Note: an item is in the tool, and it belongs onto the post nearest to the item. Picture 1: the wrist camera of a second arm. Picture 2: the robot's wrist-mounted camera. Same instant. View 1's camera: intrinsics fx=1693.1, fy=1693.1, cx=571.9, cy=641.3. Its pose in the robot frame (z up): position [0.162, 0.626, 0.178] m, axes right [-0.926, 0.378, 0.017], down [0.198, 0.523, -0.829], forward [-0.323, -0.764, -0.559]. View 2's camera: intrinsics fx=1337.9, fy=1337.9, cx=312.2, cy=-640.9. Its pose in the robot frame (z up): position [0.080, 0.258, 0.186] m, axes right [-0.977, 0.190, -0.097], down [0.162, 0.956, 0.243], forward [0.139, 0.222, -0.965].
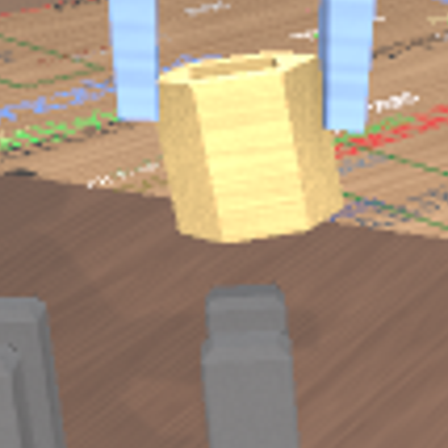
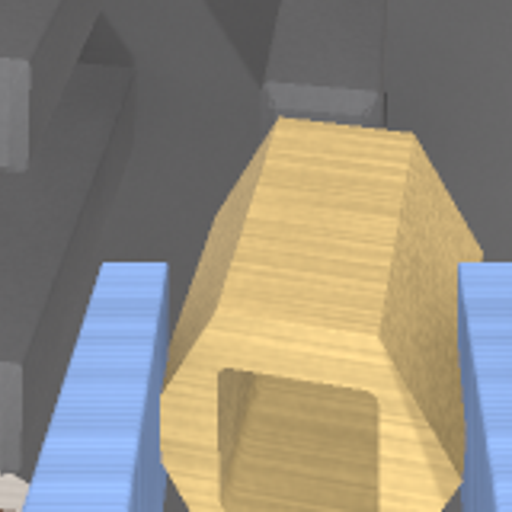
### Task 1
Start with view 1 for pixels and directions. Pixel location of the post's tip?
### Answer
(244, 290)
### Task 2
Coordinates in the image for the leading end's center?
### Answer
(262, 221)
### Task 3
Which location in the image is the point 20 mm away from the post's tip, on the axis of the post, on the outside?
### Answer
(232, 162)
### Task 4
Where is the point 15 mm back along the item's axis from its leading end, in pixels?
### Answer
(244, 124)
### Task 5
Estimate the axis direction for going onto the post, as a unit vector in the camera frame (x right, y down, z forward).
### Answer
[0.02, 0.92, 0.40]
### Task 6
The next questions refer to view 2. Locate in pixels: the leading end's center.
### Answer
(347, 231)
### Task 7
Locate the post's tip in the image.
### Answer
(317, 154)
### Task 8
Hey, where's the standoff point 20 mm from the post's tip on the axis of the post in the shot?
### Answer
(298, 297)
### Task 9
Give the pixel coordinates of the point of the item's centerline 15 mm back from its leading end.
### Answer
(317, 362)
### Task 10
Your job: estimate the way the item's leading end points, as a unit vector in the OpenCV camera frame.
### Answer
[0.19, -0.12, 0.97]
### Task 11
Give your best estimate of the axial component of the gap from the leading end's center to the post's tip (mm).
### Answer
11
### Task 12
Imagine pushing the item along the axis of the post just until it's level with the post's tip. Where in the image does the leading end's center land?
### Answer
(354, 158)
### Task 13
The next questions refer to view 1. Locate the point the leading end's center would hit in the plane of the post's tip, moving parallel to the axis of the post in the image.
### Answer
(268, 289)
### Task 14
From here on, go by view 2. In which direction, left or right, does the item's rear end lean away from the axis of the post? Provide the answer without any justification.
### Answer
Left
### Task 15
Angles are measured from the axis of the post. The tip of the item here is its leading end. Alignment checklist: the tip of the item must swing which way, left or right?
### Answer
left
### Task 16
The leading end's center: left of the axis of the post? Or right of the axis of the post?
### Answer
Right
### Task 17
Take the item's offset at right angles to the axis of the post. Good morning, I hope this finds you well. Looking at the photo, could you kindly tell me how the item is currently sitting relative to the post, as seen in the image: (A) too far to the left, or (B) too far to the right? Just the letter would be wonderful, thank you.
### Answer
B
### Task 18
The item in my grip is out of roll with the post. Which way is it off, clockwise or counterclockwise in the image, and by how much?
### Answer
Counterclockwise, by 2°.
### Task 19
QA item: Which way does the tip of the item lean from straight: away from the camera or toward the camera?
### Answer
The tip leans 4° toward the camera.
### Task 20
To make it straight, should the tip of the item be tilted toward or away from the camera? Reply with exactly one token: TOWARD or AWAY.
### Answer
AWAY
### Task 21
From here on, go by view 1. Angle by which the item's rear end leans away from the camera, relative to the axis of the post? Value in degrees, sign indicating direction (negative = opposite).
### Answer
-4
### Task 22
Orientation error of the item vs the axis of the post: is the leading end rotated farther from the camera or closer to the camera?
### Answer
Farther
